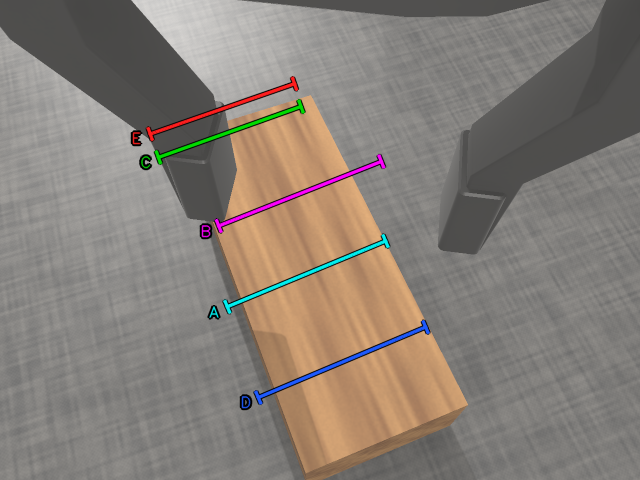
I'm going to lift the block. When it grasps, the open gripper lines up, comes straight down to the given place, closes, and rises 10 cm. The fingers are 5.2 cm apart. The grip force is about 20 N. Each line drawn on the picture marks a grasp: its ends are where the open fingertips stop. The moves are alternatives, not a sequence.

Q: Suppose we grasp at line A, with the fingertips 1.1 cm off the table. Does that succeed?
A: Yes.

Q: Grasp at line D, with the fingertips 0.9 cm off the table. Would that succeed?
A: Yes
